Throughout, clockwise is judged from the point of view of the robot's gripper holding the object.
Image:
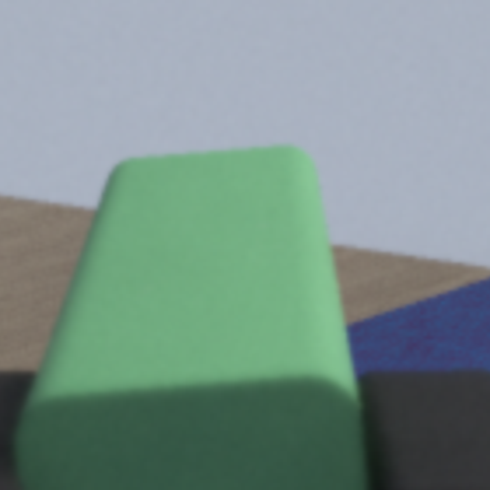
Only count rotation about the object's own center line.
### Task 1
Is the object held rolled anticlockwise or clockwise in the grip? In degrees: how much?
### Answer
5 degrees anticlockwise
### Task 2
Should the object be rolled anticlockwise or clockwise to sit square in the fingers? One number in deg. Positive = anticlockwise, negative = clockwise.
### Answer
-5
